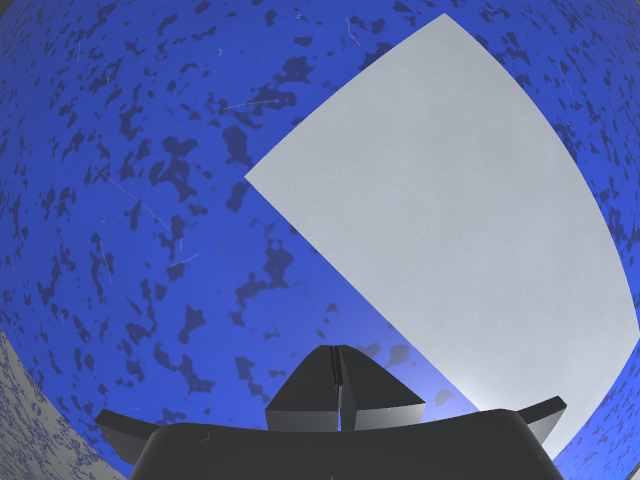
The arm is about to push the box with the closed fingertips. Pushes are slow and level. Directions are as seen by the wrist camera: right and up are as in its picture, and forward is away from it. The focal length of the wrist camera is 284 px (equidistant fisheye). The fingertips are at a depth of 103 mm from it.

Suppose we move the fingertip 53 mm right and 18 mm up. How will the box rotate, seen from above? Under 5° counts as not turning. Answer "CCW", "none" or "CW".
none
